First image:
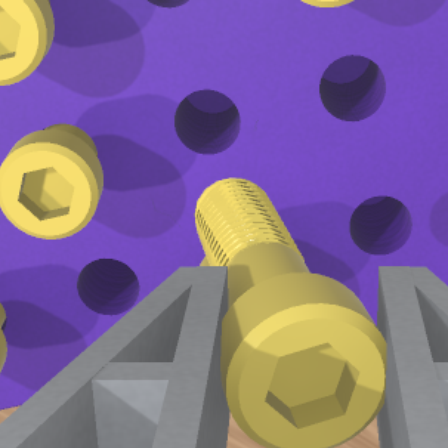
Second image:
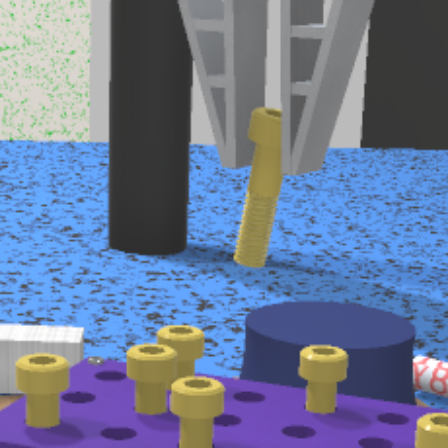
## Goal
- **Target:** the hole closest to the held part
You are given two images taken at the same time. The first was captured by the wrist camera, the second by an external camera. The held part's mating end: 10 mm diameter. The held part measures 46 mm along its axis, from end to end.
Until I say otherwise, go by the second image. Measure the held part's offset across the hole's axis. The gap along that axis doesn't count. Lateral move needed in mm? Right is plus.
-5.6 mm
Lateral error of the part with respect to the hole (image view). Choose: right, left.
Right
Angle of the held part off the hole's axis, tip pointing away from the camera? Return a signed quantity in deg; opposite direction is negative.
5.3
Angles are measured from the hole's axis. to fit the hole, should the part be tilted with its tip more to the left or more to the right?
right
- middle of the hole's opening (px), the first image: [207, 122]
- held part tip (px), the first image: [232, 214]
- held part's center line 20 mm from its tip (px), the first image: [261, 276]
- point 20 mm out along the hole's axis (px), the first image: [202, 158]
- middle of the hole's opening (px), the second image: [224, 420]
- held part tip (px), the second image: [249, 262]
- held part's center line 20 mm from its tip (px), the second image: [261, 199]
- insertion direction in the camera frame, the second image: [-0.08, 0.94, 0.33]
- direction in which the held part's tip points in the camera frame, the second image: [-0.24, 0.89, 0.39]
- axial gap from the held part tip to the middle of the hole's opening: 51.3 mm
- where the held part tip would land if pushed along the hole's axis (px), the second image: [242, 421]
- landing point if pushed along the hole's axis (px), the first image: [237, 107]
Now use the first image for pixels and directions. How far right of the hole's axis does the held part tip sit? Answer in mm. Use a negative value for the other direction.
4.7
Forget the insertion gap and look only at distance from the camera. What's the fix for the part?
Move it away from the camera.
